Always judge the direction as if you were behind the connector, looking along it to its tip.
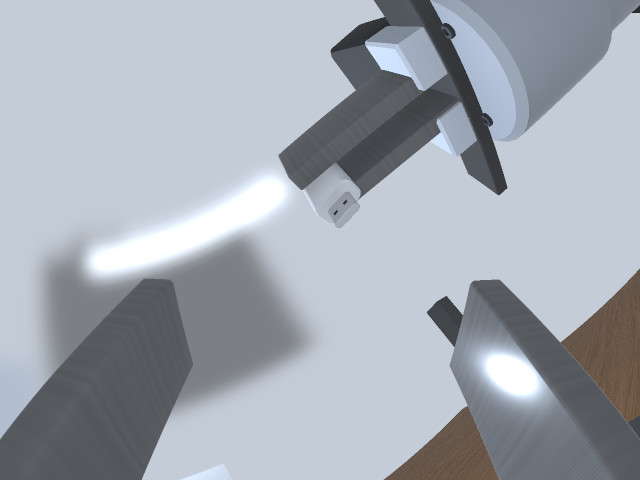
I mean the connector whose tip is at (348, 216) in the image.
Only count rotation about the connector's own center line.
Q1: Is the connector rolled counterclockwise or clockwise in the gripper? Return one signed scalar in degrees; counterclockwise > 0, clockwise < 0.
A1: -9.0
